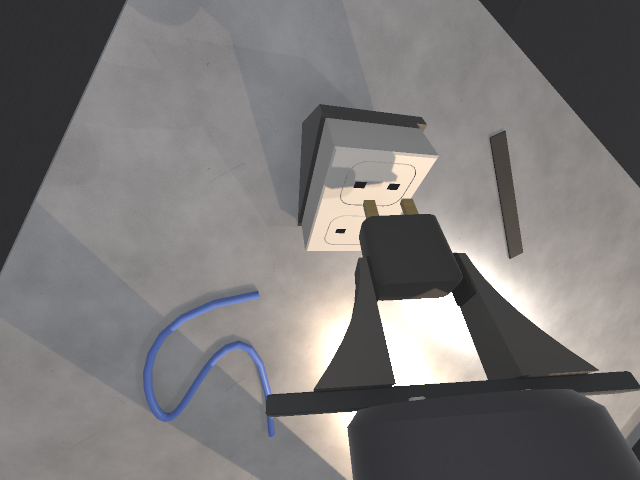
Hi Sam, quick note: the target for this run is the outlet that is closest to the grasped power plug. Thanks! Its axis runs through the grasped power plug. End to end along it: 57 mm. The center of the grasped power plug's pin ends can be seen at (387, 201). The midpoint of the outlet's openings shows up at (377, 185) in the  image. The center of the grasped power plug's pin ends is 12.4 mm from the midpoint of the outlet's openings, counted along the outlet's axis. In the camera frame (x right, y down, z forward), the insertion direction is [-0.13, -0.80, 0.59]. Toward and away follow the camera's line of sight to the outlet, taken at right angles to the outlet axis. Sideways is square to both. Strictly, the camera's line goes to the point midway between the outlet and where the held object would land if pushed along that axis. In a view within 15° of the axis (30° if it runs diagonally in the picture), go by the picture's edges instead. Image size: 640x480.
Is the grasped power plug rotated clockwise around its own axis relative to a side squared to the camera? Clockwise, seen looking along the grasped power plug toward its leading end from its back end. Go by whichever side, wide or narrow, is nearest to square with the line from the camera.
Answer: Yes
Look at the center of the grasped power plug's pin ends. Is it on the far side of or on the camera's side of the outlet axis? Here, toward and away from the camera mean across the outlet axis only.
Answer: Far side
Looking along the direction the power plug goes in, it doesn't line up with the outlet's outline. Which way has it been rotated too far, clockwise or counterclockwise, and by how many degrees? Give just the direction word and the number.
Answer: counterclockwise 10
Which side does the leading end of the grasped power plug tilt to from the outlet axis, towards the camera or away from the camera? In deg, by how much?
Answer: Away, 3°
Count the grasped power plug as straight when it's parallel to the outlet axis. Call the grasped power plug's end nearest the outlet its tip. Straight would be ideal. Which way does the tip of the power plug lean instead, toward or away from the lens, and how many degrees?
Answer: Away from the lens, 3°
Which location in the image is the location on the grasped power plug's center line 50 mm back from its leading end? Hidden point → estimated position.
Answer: (411, 277)
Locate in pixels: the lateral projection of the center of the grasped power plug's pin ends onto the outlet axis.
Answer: (382, 200)
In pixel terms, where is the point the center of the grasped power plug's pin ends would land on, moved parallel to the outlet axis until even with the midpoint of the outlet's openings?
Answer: (381, 186)
